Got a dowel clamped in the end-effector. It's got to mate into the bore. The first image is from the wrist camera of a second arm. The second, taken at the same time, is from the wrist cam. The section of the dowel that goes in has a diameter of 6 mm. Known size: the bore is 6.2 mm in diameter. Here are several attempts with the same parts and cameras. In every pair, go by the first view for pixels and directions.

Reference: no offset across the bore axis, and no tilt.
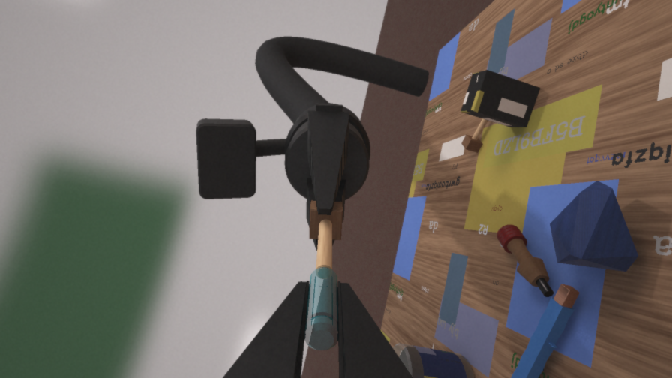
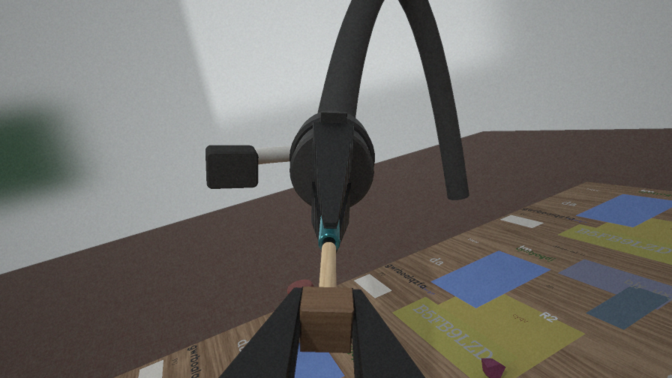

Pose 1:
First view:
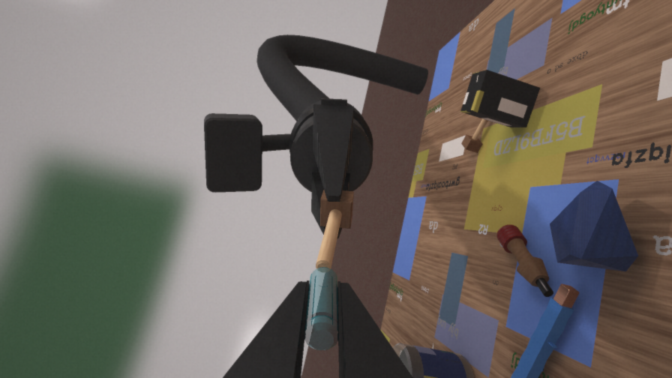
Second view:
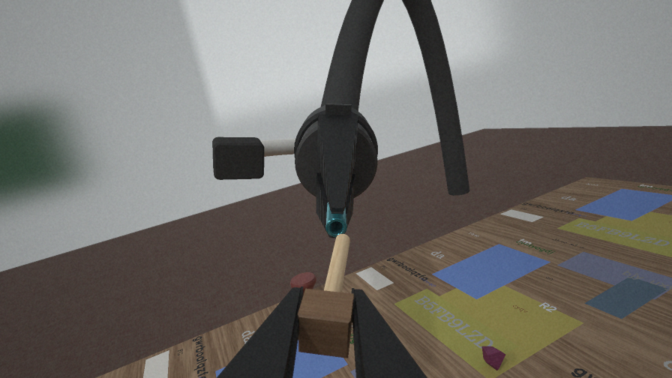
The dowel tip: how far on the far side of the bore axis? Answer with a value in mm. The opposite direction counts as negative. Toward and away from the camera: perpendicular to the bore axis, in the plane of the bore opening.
2.8
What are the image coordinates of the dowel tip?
[323, 267]
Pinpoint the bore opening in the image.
[323, 278]
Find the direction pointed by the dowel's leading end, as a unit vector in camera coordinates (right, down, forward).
[-0.12, 0.44, -0.89]
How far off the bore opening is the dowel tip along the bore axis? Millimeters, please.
11.4 mm

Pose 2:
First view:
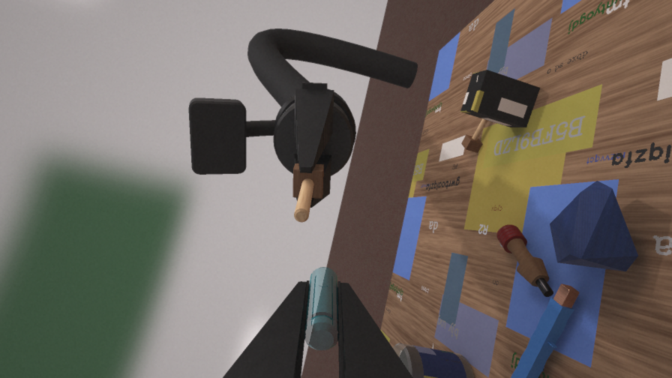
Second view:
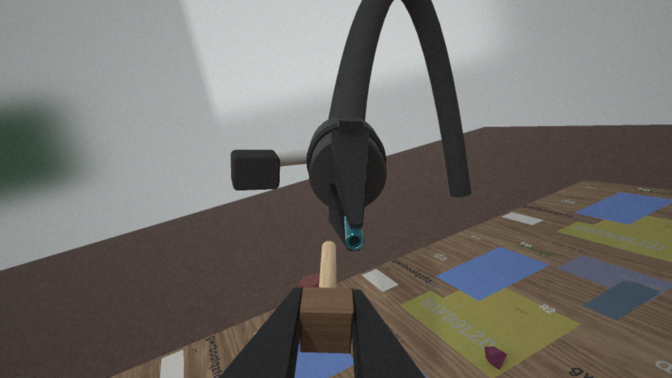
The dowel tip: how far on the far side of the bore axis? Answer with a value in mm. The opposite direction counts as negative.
-12.1
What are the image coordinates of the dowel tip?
[301, 216]
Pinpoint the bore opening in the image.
[323, 278]
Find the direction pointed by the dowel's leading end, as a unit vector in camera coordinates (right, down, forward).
[0.01, 0.33, -0.95]
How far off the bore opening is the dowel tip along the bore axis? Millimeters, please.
23.8 mm

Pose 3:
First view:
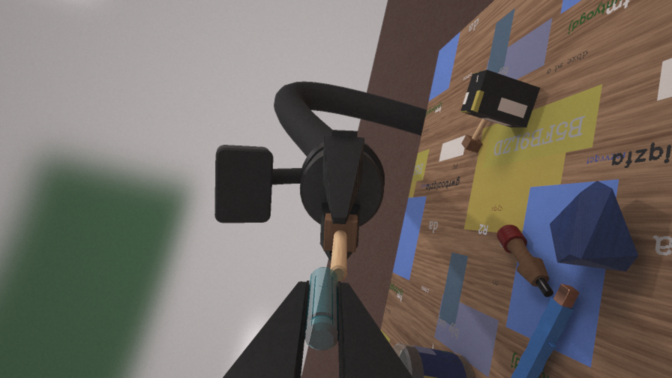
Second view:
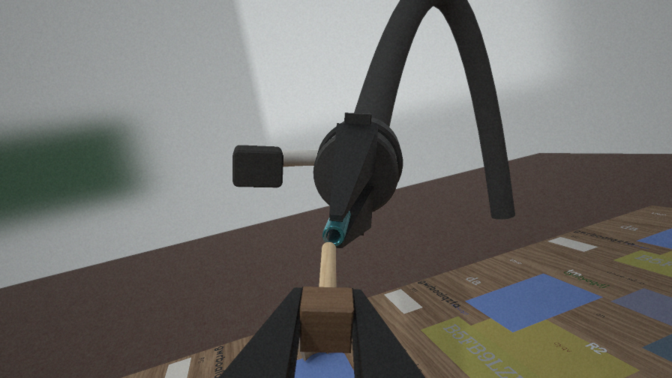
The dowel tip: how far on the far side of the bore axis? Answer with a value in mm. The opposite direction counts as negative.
-1.4
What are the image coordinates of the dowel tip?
[338, 274]
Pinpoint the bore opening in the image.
[323, 278]
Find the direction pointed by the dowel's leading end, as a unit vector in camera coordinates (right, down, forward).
[-0.03, 0.20, -0.98]
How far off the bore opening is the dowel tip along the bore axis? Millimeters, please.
0.5 mm

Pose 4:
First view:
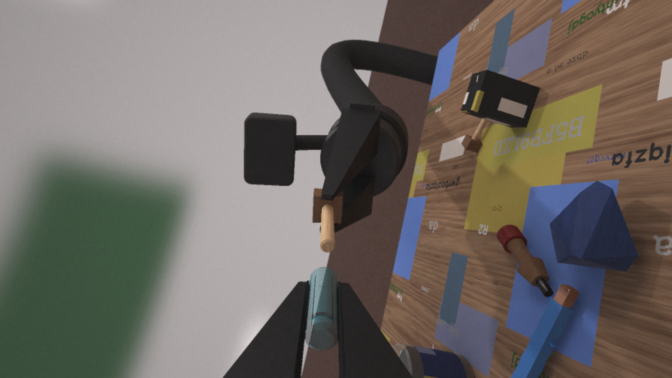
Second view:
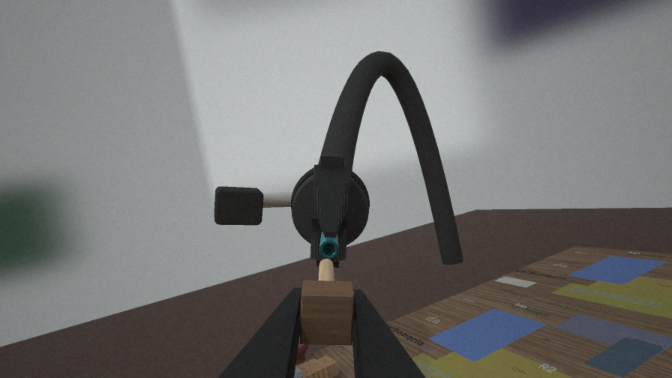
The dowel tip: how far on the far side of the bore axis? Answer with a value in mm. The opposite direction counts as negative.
-1.0
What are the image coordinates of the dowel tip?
[327, 246]
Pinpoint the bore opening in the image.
[323, 278]
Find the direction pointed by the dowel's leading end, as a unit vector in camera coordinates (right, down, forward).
[0.02, 0.31, -0.95]
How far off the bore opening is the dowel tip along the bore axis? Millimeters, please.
21.0 mm

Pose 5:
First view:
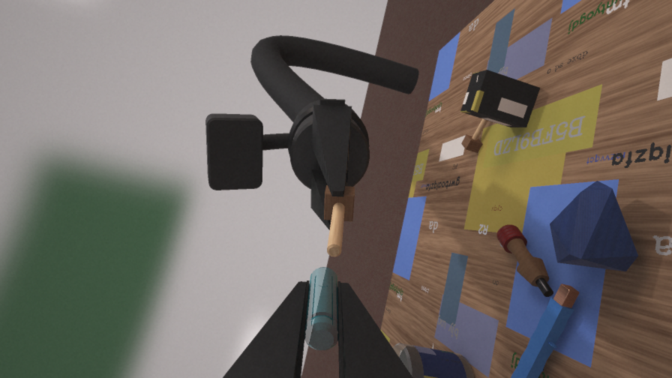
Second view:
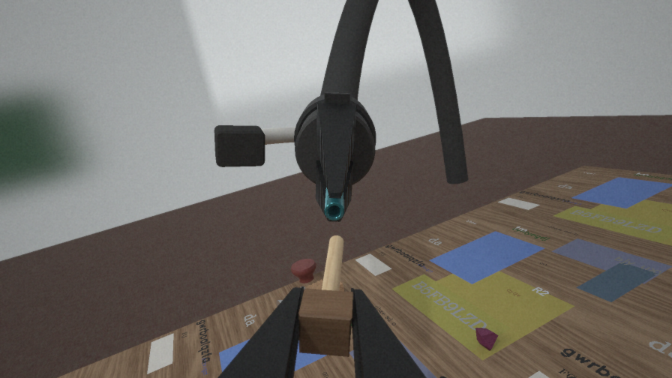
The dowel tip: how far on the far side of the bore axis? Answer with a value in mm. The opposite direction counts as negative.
1.3
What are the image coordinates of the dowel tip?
[334, 251]
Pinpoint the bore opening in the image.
[323, 278]
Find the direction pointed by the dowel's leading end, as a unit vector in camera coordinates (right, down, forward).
[-0.06, 0.39, -0.92]
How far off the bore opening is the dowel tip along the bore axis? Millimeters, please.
21.4 mm
